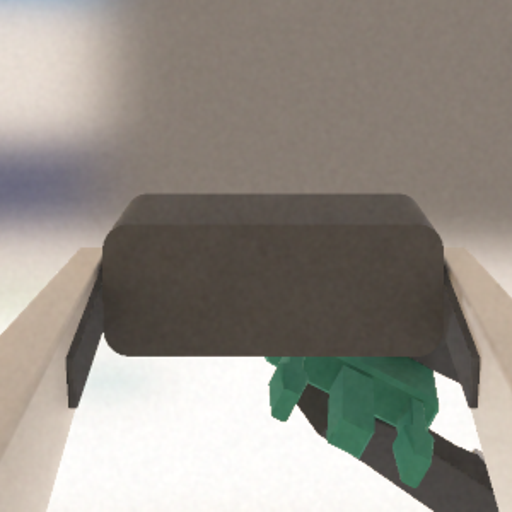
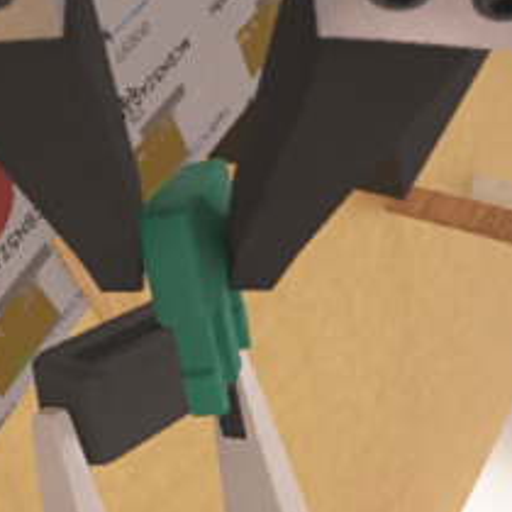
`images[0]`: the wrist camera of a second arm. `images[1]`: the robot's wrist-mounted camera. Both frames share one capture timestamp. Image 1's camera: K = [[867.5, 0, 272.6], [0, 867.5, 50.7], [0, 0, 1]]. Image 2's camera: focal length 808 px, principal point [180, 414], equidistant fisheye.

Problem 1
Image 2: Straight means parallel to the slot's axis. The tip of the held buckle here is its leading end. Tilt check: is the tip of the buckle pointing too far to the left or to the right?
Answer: right
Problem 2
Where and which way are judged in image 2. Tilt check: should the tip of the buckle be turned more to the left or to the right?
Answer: left
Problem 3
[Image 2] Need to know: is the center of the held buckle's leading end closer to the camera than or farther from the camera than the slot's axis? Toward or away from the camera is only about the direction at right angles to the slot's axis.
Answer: closer
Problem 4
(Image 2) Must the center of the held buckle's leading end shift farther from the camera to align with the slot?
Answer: yes
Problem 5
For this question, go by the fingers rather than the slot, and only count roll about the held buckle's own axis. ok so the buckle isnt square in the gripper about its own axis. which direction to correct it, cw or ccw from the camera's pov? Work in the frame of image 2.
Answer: ccw
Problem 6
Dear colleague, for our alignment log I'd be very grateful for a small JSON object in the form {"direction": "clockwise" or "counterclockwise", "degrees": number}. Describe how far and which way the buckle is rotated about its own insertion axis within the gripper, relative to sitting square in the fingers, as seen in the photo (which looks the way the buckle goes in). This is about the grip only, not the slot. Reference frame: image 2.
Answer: {"direction": "clockwise", "degrees": 13}
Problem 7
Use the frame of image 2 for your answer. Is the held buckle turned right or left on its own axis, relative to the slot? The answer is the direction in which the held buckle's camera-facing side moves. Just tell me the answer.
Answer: right
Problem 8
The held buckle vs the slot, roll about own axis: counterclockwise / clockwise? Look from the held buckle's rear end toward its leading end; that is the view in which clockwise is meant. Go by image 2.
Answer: counterclockwise
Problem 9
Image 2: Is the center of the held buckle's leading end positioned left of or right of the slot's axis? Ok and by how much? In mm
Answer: right, 18 mm
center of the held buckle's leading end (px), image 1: [350, 438]
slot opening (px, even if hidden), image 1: [297, 262]
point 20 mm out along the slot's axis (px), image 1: [294, 230]
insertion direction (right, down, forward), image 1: [0.00, 0.06, -1.00]
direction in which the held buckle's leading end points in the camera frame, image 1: [-0.09, 0.16, -0.98]
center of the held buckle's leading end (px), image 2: [224, 376]
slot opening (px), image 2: [131, 333]
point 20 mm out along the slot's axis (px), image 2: [123, 246]
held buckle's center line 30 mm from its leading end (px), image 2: [192, 223]
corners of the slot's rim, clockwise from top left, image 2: [67, 357], [168, 308], [190, 313], [89, 363]
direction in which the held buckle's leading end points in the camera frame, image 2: [0.20, 0.86, 0.46]
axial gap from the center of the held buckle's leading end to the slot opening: 1 mm
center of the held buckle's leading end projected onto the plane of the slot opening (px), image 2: [224, 382]
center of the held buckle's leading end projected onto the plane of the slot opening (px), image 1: [351, 441]
